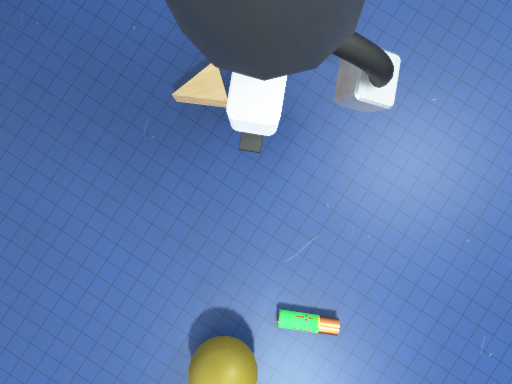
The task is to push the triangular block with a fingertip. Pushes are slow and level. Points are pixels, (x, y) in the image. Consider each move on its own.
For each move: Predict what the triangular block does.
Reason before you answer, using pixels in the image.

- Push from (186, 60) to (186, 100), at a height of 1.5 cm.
Center of mass: (207, 88)
Looking along the push, its line passes 1.7 cm right of the center of mass.
Pushing on the right turns it counterclockwise.
Answer: It slides, and turns counterclockwise by about 45° (seen from above).

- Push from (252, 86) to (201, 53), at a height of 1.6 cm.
Center of mass: (207, 88)
Looking along the push, its line passes 2.1 cm right of the center of mass.
Pushing on the right turns it counterclockwise.
Answer: It slides, and turns counterclockwise by about 35° (seen from above).
